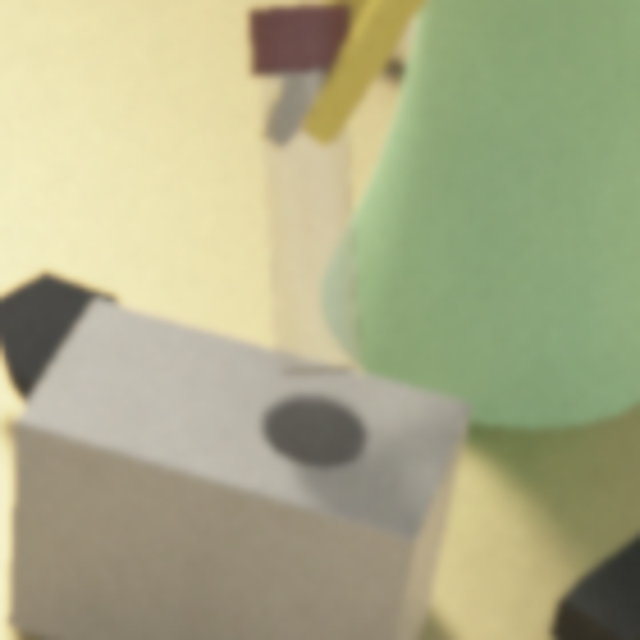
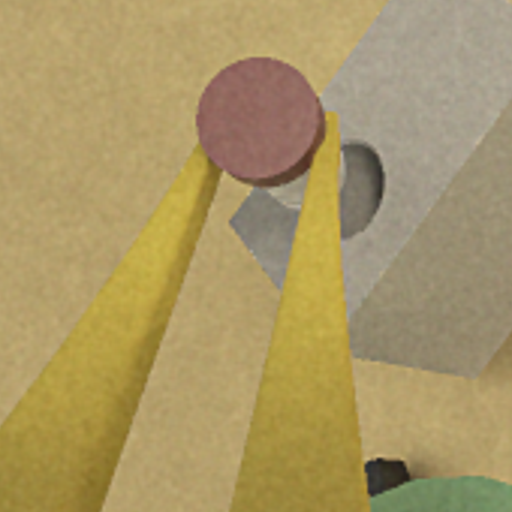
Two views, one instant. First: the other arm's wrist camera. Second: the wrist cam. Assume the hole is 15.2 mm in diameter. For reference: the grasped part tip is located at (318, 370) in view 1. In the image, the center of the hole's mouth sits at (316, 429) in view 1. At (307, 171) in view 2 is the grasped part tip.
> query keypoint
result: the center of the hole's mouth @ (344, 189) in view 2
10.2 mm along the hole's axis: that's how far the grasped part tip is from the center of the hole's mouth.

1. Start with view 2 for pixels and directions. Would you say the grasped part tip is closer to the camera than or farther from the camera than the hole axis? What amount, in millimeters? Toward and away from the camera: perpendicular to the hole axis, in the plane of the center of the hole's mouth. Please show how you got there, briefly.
View 2: tip at (307, 171), hole at (344, 189)
View 1: tip at (318, 370), hole at (316, 429)
Let g be the gap along the axis, d the offset away from view 2's camera, and s the offset downward in view 2
s ≈ -0.8 mm
In view 2 it looks 6.2 mm out along the axis: 0.67 g + 0.75 d = 6.2
In view 1 it looks 8.2 mm out along the axis: 0.77 g - 0.63 d + 0.14 s = 8.2
Solving: g = 10.1 mm, d = -0.8 mm
Answer: closer, 0.8 mm
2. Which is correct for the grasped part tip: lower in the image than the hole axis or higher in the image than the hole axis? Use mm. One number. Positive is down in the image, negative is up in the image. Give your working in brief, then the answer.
Tip at (307, 171), hole at (344, 189)
Gap along the axis ≈ 10.2 mm
Pushed straight in, it lands at (349, 185)
Its miss has a component of 5.3 px up in the image
Scale that way ≈ 6.43 px/mm
Offset = 5.3 / 6.43 = 0.8 mm
Answer: -0.8
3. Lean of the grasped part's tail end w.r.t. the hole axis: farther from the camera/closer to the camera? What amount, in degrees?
closer, 34°
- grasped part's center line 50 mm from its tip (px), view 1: (298, 12)
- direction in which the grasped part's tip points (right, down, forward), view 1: [0.06, 0.99, 0.09]
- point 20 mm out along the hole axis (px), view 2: (259, 162)
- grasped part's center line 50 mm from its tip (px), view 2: (258, 118)
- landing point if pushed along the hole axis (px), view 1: (309, 425)
